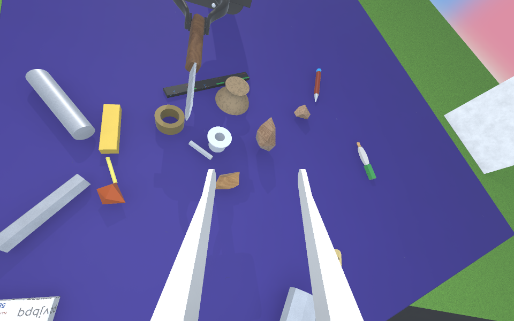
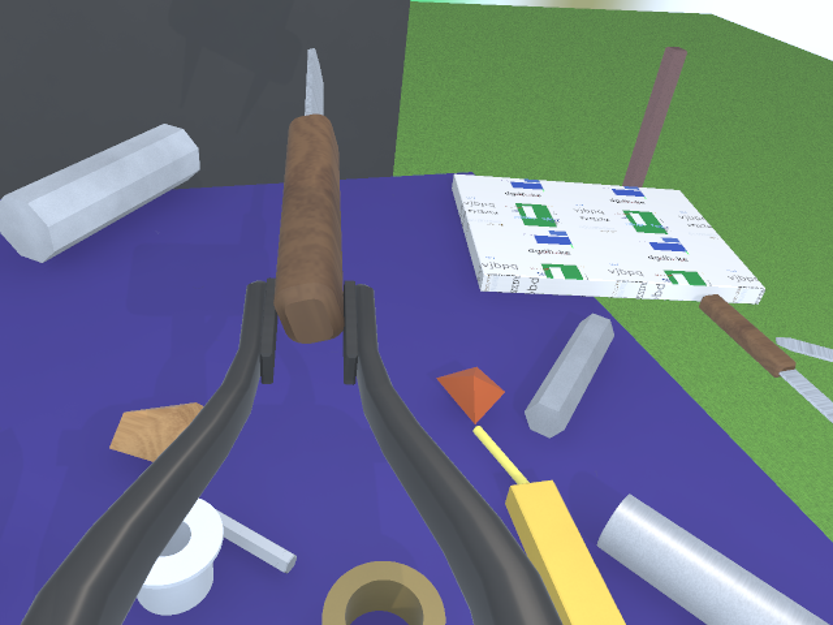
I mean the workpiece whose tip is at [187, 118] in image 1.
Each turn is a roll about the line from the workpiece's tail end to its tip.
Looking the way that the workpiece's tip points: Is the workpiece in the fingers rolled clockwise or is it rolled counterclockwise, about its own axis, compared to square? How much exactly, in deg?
Counterclockwise, 17°
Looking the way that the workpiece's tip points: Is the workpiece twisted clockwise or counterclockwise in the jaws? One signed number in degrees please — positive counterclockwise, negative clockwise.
17
